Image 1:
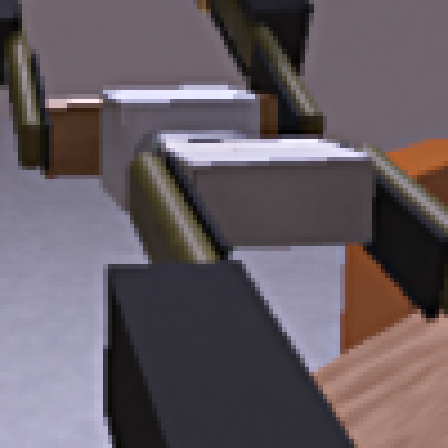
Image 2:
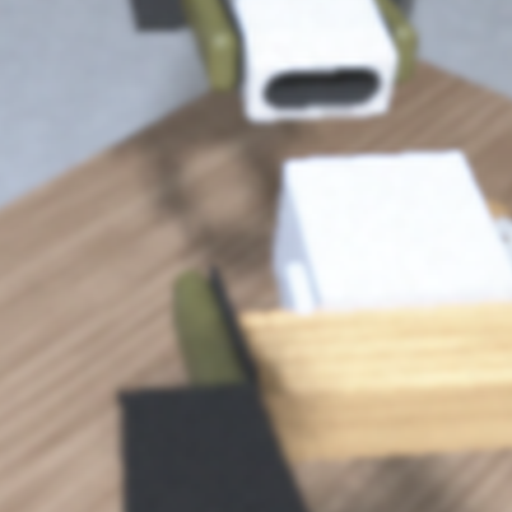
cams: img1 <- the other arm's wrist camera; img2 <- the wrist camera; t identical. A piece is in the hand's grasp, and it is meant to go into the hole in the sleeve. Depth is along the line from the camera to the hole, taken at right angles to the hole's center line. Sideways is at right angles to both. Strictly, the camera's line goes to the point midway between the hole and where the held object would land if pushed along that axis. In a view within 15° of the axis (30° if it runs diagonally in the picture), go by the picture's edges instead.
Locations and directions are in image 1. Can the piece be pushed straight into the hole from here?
Yes. It's lined up and straight, so push it straight in.
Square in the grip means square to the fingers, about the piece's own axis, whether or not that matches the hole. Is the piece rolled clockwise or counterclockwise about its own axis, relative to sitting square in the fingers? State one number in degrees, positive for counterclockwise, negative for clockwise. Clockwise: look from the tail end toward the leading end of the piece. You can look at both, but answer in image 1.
0.0
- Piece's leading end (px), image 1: (201, 159)
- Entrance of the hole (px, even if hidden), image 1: (239, 180)
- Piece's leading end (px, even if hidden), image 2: (351, 178)
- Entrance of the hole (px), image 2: (321, 88)
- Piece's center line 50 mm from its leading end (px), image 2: (425, 399)
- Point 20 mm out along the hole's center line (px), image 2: (343, 153)
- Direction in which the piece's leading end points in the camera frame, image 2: [-0.07, -0.73, 0.68]
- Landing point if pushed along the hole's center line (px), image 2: (321, 88)
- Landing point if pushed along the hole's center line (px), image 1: (239, 180)
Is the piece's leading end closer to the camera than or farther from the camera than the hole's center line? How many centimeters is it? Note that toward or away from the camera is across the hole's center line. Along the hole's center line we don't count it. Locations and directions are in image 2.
0.0 cm
